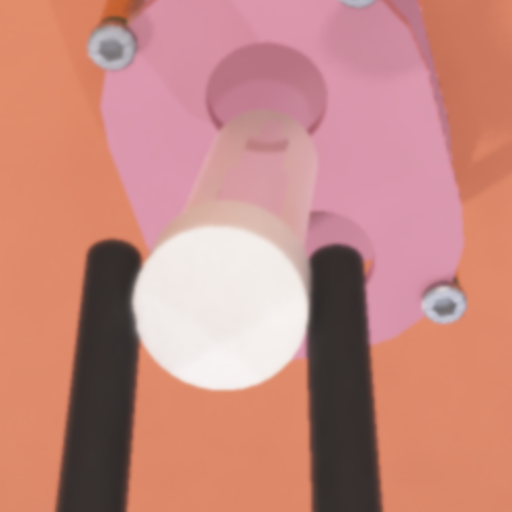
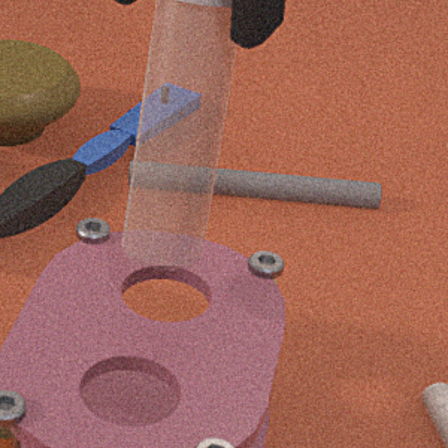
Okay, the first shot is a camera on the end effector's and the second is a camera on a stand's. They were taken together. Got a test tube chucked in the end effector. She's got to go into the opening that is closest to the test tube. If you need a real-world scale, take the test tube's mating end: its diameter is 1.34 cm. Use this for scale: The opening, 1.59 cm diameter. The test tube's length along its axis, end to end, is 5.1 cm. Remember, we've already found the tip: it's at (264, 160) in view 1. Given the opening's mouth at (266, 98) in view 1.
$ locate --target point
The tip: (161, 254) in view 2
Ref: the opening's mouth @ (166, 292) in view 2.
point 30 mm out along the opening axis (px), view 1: (257, 217)
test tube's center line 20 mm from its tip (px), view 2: (178, 140)
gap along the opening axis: 10.3 mm

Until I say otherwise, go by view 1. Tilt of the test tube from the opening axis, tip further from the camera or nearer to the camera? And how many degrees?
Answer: 13° further

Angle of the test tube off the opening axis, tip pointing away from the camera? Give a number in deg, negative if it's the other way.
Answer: 13
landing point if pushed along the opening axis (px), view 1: (266, 122)
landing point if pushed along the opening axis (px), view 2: (156, 303)

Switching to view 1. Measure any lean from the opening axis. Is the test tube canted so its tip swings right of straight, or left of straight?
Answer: Right
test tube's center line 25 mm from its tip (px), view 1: (245, 221)

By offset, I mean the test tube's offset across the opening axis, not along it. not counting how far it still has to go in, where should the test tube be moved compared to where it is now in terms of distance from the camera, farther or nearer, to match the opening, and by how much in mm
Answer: nearer, 3.4 mm

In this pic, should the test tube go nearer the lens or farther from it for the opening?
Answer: Nearer

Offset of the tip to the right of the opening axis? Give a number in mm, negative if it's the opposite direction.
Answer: 0.3

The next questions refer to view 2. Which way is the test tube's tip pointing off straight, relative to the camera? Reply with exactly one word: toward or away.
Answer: toward

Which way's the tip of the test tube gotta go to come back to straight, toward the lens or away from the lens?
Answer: Away

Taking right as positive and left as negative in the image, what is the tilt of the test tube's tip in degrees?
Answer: -3°

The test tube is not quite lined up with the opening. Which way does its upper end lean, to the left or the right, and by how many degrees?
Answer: To the right, 3°
